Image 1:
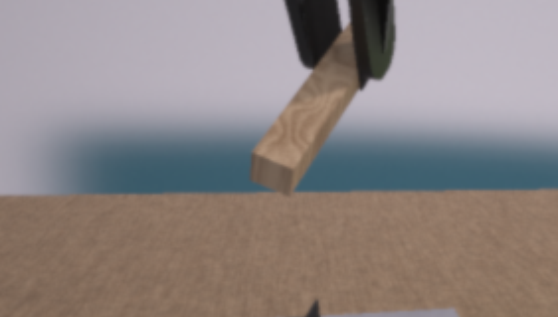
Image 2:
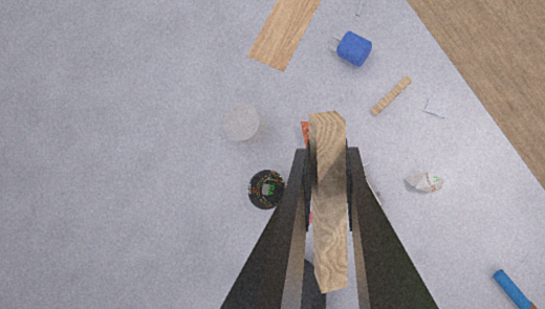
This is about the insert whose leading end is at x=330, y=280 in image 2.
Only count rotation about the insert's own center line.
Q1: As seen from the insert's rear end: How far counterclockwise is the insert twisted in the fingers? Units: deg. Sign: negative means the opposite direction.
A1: 17

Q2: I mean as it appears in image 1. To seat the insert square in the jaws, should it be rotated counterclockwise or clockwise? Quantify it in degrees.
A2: 17° counterclockwise

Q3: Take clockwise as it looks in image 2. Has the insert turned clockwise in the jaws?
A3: no
